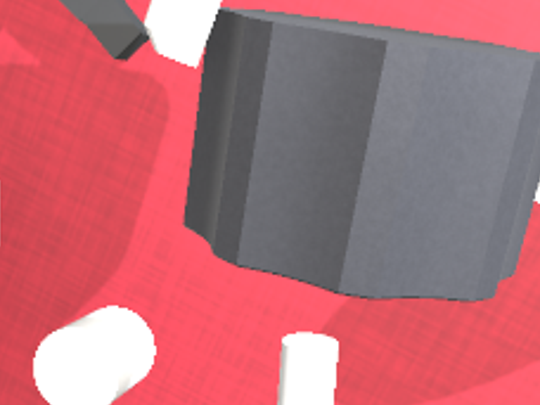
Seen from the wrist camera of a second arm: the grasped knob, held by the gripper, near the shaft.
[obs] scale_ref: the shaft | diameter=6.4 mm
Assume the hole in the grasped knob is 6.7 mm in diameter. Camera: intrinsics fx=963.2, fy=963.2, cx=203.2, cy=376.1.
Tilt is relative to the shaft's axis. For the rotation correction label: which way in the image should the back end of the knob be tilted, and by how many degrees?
Left, 6°

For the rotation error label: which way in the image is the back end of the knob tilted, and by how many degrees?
Right, 6°

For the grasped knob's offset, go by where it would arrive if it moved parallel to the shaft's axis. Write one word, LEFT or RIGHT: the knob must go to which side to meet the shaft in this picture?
LEFT
